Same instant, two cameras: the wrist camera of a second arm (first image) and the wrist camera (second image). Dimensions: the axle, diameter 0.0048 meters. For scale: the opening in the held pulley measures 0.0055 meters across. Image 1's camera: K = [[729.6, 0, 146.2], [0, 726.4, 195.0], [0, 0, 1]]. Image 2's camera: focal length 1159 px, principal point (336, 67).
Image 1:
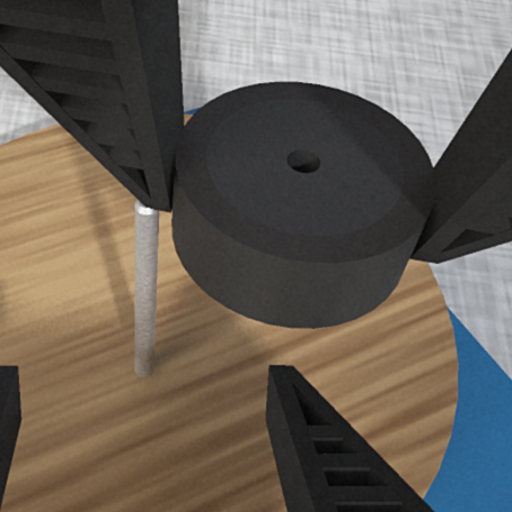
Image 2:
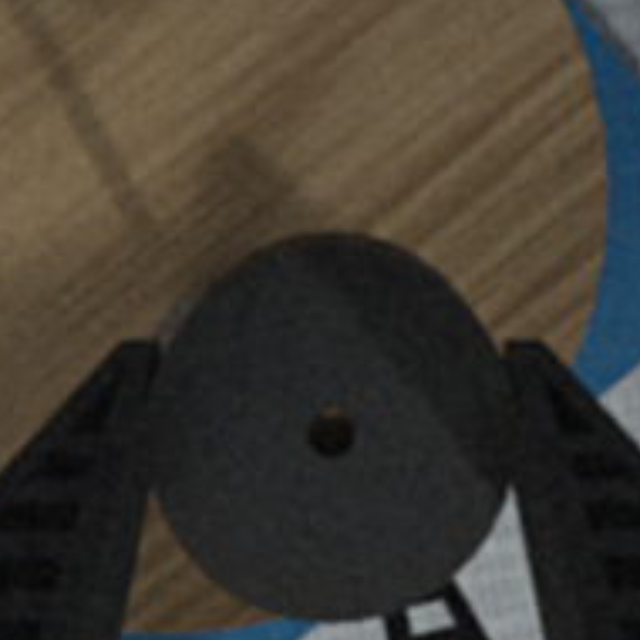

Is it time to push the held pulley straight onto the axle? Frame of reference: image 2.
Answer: Not yet. Shift the held pulley 26 mm left and 1 mm up in the image. Then guide it straight on.
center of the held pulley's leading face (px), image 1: (286, 232)
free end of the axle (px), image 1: (147, 202)
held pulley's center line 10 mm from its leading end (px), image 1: (295, 195)
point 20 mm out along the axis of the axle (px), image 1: (148, 121)
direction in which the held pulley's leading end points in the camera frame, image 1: [-0.01, 0.68, 0.73]
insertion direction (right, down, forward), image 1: [-0.01, 0.69, 0.73]
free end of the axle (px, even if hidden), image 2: (125, 385)
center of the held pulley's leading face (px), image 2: (331, 394)
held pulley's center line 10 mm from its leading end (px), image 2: (331, 415)
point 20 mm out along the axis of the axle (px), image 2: (93, 427)
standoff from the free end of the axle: 0 mm
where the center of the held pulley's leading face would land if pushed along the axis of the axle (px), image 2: (331, 394)
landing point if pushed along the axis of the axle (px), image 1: (286, 233)
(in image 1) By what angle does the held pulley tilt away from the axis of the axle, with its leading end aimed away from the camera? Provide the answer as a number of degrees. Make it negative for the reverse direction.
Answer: 0
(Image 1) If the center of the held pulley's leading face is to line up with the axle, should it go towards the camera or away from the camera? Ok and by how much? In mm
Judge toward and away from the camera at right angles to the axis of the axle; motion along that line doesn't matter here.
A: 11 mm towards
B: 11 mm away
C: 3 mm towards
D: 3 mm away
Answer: D
